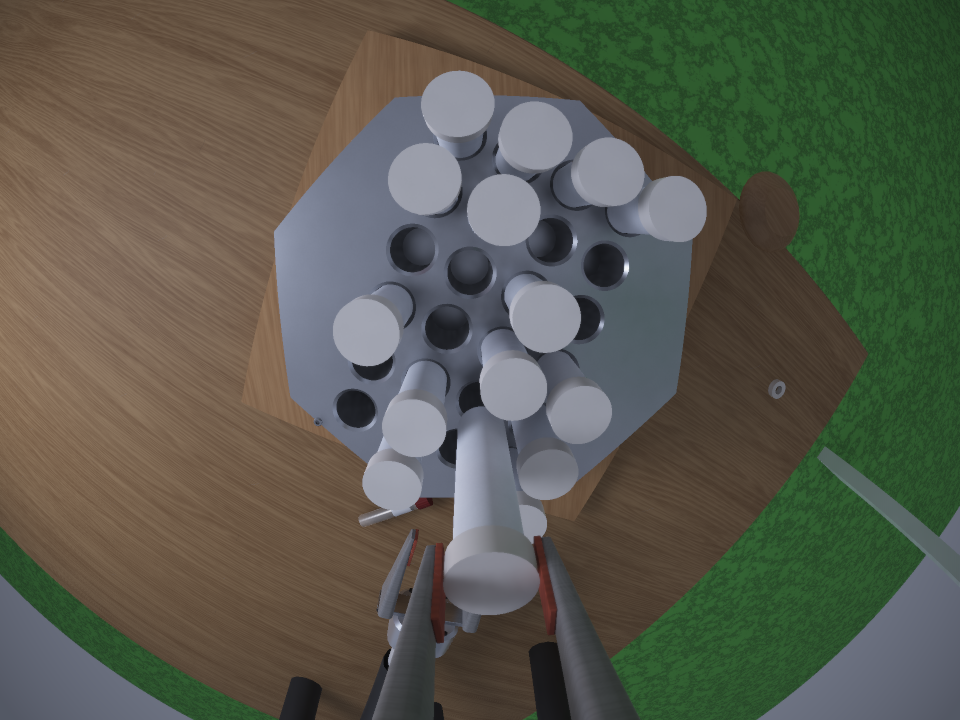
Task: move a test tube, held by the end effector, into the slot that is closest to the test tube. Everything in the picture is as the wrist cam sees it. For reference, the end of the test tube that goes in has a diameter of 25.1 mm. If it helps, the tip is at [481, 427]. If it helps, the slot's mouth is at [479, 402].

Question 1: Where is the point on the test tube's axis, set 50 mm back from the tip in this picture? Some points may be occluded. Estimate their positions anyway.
[484, 477]
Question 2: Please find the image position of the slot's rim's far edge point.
[481, 421]
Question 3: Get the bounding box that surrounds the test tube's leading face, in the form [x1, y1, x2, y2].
[460, 407, 502, 445]
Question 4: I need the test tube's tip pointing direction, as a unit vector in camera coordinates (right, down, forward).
[-0.03, -0.30, 0.95]
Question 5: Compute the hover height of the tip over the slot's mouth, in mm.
33.4 mm
